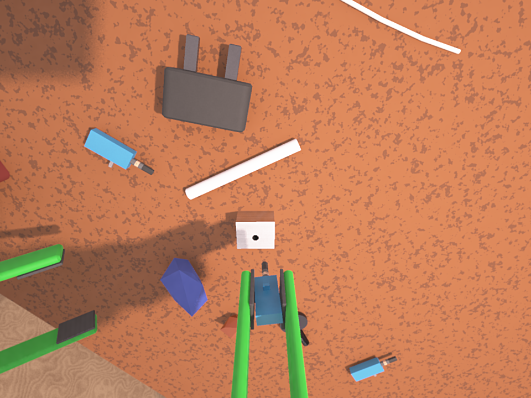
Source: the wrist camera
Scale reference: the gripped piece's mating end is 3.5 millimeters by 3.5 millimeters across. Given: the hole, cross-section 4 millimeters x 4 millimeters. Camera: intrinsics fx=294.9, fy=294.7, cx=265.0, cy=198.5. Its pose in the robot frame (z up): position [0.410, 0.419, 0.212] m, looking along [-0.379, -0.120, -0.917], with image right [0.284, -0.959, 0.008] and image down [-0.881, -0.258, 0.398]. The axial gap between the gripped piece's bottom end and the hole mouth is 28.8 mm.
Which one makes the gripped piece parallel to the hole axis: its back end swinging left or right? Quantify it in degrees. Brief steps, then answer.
Leading end at (264, 263)
30 mm back along its center line: (267, 302)
If it were straight, that would be at (264, 302)
The difference has a component of 2.9 px right
At about 2.14 px/mm, that's 2.9 / 2.14 = 1.4 mm
Its back end leans asin(1.4 / 30) = 3° that way, so its leading end points left
Answer: 3° left

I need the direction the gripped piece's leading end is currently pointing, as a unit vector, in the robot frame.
[-0.02, 0.04, -1.00]

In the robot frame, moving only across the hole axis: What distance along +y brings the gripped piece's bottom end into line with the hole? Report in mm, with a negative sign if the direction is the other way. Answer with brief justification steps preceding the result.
Move right ≈ -5.8 mm, along [0.26, -0.97, 0.00]
Move farther from the camera ≈ 0.5 mm, along [-0.97, -0.26, 0.00]
y: -5.8 × -0.97 + 0.5 × -0.26 = 5.5 mm
Answer: 5.5

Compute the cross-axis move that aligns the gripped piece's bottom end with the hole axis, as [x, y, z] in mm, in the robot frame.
[-2.0, 5.5, 0.0]

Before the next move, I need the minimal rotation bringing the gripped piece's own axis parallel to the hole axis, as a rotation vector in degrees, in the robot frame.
[-2, -1, 0]

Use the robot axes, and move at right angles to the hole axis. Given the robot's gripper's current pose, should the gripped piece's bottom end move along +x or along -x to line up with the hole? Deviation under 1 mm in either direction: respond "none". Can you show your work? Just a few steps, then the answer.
Move right ≈ -5.8 mm, along [0.26, -0.97, 0.00]
Move farther from the camera ≈ 0.5 mm, along [-0.97, -0.26, 0.00]
x: -5.8 × 0.26 + 0.5 × -0.97 = -2.0 mm
Answer: -x

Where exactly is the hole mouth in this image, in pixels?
(255, 237)

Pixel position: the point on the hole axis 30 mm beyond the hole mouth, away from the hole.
(254, 265)

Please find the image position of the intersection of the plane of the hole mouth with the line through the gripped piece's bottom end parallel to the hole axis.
(264, 237)

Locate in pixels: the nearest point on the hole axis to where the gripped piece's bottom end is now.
(254, 264)
